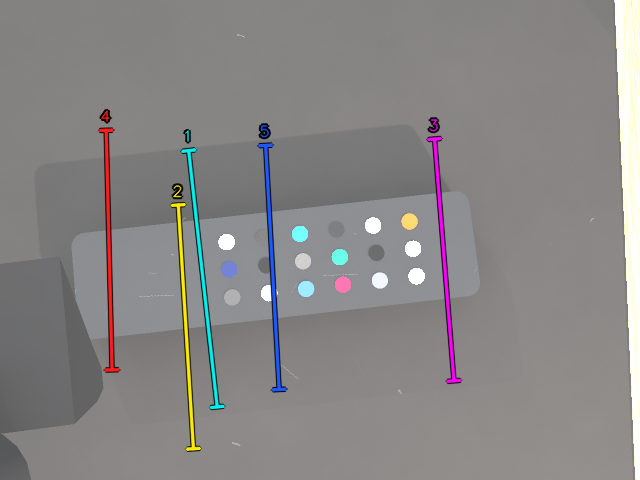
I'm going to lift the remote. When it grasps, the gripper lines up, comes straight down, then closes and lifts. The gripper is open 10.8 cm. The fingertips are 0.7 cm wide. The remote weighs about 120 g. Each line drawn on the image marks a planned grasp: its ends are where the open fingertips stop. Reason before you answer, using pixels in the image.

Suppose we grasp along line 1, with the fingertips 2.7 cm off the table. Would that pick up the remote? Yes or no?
Open fingertips: (188, 150) and (217, 406)
Way in: clear.
Between the pads: nothing. They close 0.9 cm short of it.
Answer: No
